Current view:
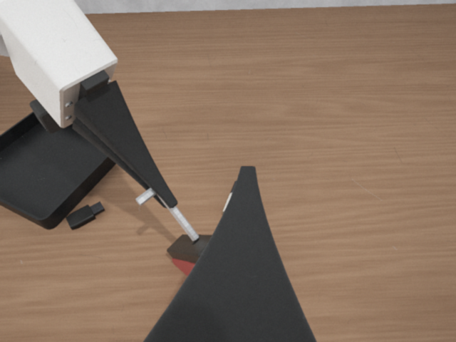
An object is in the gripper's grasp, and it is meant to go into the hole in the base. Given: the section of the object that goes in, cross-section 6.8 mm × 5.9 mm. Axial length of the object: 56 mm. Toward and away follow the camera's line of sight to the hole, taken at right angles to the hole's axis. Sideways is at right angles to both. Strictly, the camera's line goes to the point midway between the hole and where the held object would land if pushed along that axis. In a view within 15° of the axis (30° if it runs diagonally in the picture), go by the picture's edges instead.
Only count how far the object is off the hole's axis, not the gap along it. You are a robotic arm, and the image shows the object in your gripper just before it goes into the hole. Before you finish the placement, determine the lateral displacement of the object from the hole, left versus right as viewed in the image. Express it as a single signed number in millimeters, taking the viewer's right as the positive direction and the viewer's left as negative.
+2 mm
